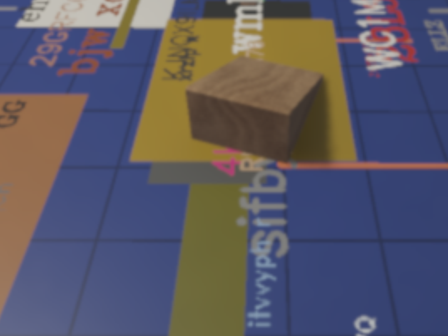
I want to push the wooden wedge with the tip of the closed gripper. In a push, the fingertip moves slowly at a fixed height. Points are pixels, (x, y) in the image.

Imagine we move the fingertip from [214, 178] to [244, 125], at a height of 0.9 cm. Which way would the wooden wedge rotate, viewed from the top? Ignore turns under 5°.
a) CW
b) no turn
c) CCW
b
